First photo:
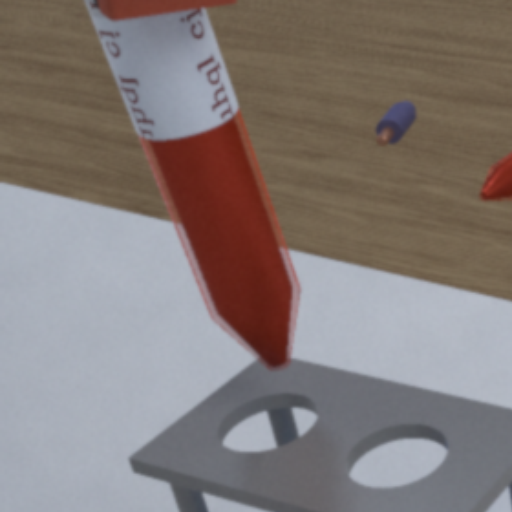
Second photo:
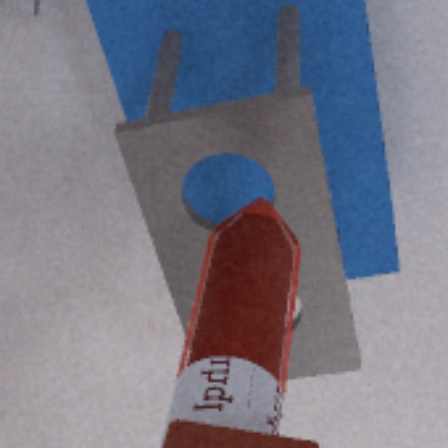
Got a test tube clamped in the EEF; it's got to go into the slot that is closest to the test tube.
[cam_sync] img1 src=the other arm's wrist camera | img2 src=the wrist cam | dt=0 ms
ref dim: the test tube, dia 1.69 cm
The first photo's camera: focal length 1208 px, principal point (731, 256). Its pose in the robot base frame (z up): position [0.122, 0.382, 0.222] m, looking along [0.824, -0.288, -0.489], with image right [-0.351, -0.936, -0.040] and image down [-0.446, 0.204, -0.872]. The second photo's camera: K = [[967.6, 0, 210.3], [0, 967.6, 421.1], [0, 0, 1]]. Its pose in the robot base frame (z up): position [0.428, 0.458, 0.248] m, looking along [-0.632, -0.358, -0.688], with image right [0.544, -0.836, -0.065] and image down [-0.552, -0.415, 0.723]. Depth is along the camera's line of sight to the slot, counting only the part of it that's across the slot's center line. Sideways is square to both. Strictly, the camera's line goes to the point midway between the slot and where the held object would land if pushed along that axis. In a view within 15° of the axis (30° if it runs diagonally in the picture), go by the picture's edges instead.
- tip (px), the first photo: (279, 365)
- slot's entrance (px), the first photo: (268, 421)
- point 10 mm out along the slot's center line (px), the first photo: (256, 379)
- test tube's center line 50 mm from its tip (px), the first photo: (194, 135)
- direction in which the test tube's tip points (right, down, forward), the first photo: [0.10, 0.85, 0.52]
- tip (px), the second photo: (261, 207)
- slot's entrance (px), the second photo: (228, 195)
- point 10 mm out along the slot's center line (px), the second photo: (225, 224)
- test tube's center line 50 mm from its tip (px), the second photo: (231, 383)
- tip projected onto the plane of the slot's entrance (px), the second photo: (262, 183)
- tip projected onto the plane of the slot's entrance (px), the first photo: (288, 399)
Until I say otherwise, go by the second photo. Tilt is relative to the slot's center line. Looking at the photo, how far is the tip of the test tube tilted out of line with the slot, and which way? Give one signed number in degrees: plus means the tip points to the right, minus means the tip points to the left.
4°
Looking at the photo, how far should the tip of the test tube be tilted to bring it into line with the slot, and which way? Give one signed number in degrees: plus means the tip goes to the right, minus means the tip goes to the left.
-4°
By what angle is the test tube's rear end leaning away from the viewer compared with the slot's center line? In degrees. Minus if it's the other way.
-2
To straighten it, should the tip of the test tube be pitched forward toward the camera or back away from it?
The tip should be pitched forward toward the camera.
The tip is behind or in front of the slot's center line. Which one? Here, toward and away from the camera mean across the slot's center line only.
in front
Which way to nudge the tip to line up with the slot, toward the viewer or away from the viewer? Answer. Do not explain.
away
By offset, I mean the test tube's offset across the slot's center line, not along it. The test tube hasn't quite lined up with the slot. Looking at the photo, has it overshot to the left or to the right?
It has overshot to the right.
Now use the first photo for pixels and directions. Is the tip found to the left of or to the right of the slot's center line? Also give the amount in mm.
right, 4.7 mm
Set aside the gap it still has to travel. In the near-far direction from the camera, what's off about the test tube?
It's too far from the camera.
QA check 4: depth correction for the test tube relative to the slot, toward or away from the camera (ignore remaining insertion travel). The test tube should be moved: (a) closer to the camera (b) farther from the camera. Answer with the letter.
a
